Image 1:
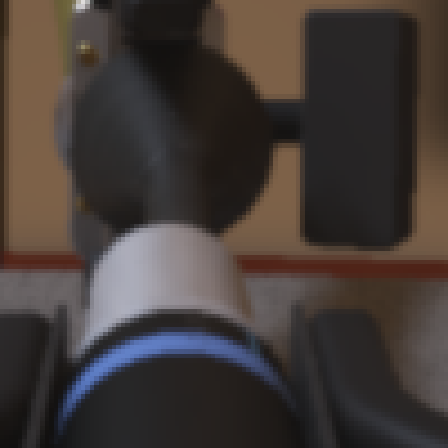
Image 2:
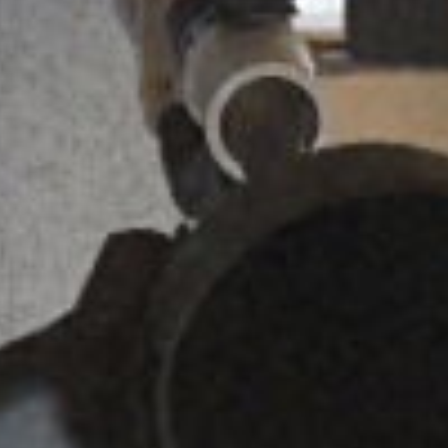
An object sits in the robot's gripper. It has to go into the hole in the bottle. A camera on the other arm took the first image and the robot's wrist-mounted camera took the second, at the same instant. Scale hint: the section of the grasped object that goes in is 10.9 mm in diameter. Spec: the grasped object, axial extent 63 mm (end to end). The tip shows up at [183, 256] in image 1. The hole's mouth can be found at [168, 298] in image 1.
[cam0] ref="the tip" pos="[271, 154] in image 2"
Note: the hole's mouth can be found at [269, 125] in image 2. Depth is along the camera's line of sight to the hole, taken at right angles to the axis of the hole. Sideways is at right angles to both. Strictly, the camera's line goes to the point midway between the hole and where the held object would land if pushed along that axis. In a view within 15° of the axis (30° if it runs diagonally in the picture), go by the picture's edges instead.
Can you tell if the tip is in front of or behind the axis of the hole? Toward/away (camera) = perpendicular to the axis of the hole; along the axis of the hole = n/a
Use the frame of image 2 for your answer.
in front
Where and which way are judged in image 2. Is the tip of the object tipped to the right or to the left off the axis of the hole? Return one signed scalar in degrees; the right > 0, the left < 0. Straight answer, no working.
-0.5
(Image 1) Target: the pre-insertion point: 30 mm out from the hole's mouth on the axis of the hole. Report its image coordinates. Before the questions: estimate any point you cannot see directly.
[162, 218]
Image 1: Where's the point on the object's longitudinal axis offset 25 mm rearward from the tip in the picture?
[177, 199]
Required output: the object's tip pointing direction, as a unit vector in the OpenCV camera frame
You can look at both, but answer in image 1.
[0.04, 0.44, -0.90]
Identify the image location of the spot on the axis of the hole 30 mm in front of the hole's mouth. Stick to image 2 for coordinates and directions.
[302, 195]
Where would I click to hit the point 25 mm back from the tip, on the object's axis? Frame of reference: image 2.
[304, 225]
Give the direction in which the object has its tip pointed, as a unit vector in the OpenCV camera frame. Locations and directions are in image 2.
[-0.21, -0.40, 0.89]
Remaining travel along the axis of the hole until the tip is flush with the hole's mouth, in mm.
21.1 mm
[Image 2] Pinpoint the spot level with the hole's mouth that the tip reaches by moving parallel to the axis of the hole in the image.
[251, 109]
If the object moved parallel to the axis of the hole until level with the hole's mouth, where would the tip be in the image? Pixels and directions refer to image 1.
[190, 318]
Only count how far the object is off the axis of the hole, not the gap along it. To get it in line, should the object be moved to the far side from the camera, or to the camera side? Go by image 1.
To the camera side, 2.8 mm.
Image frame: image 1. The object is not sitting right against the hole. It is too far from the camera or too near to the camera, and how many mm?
Too far from the camera, by 2.8 mm.
